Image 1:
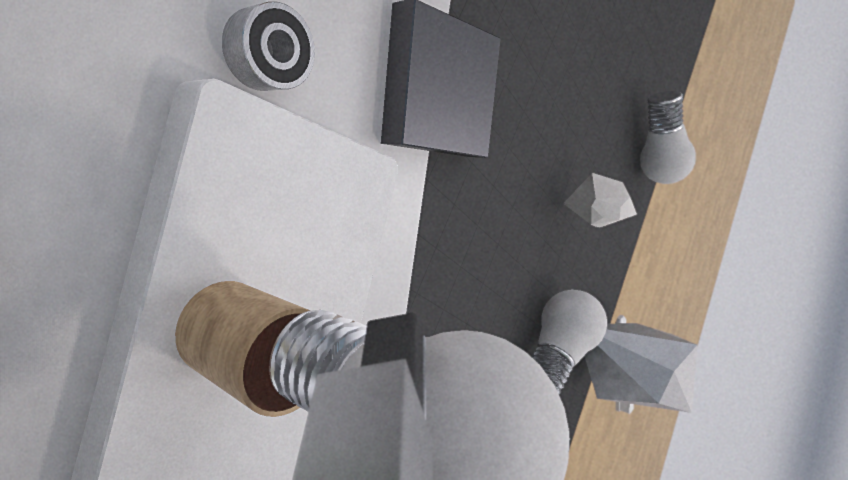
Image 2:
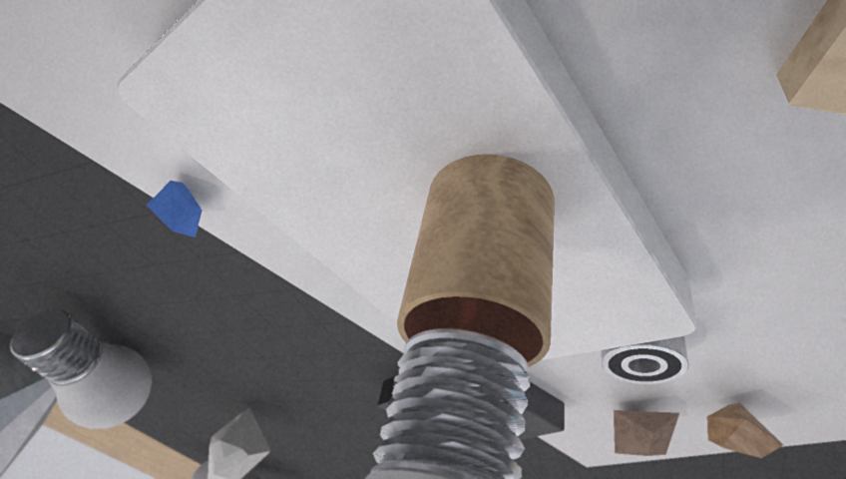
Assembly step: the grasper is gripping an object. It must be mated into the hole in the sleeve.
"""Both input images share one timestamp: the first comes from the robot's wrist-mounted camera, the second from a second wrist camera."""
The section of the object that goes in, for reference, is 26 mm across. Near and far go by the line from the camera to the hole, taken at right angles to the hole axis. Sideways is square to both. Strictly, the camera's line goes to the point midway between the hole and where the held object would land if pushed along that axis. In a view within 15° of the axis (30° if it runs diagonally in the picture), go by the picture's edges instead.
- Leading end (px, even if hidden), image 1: [307, 353]
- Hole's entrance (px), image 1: [289, 362]
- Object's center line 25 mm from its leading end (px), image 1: [371, 385]
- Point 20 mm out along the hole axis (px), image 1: [335, 387]
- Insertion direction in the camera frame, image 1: [-0.74, -0.15, 0.66]
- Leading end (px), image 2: [466, 360]
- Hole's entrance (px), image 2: [471, 336]
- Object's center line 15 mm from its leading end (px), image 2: [452, 434]
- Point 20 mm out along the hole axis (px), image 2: [457, 438]
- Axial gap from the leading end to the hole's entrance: 2.7 mm
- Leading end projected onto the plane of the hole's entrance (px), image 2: [467, 347]
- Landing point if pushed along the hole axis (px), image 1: [301, 350]

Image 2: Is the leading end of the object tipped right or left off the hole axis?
Right

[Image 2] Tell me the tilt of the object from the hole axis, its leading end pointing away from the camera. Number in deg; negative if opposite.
-0.5

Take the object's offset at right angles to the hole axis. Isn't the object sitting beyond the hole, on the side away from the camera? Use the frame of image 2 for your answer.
Yes

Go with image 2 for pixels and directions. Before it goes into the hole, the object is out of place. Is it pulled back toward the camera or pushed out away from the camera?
Pushed out
